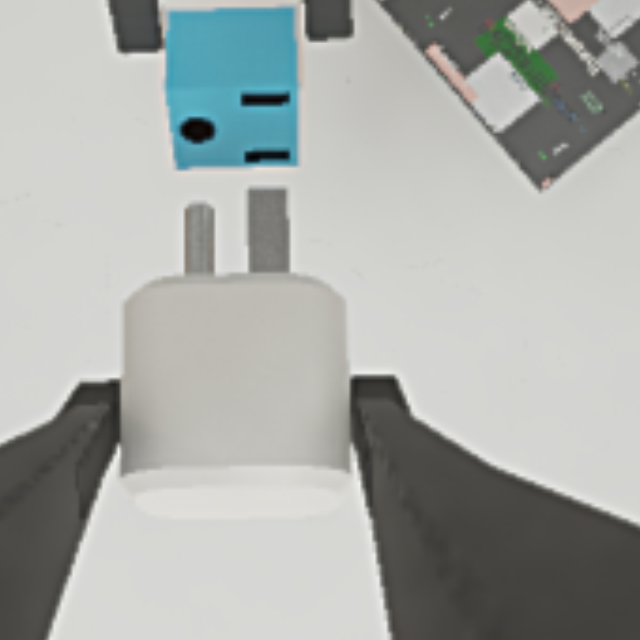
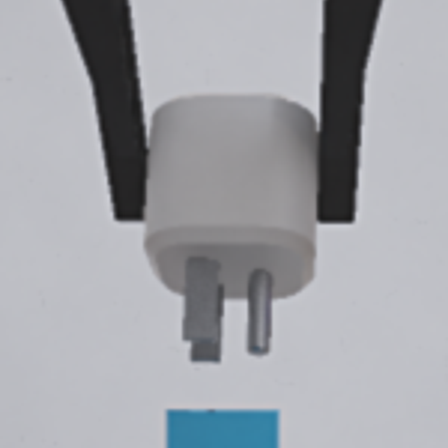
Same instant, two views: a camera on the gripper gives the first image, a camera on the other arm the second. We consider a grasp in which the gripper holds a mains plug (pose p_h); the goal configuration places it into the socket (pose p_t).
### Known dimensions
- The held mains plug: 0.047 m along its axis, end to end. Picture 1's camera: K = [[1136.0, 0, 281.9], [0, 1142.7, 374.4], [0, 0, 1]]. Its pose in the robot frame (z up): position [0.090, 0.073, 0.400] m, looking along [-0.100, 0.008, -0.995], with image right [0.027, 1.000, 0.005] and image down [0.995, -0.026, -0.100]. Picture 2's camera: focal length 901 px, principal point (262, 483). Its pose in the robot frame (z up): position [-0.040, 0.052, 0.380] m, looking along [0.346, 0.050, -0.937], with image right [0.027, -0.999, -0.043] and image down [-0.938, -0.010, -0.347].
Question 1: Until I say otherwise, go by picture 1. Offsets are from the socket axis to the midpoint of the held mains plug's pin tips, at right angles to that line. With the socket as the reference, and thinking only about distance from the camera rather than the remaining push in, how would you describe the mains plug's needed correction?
Closer to the camera
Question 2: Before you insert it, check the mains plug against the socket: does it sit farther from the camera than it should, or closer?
Farther
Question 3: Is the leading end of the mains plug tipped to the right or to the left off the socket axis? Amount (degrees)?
0 degrees
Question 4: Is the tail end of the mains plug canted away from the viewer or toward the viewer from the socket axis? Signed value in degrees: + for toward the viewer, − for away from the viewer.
-16
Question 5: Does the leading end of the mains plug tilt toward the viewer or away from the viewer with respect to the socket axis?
Toward
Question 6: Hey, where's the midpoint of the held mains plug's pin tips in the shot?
(236, 206)
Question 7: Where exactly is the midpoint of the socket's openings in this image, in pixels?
(234, 129)
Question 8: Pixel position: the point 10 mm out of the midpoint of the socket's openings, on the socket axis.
(234, 177)
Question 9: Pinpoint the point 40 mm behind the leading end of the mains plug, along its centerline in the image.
(237, 455)
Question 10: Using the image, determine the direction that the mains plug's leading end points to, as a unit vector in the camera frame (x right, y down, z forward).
[-0.02, -0.96, 0.27]
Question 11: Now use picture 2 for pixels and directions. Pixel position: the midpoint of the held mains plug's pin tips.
(228, 353)
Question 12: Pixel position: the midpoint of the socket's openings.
(225, 409)
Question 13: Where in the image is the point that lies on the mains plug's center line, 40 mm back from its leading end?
(235, 165)
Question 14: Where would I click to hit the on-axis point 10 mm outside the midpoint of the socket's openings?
(225, 356)
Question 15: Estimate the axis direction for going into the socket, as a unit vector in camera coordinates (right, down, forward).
[-0.01, 1.00, 0.10]
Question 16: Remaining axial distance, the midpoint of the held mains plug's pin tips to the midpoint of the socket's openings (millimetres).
11 mm
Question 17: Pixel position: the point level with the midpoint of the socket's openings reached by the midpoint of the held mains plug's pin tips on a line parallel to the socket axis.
(228, 408)
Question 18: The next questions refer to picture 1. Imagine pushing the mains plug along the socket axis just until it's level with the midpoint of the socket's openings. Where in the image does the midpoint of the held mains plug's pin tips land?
(235, 154)
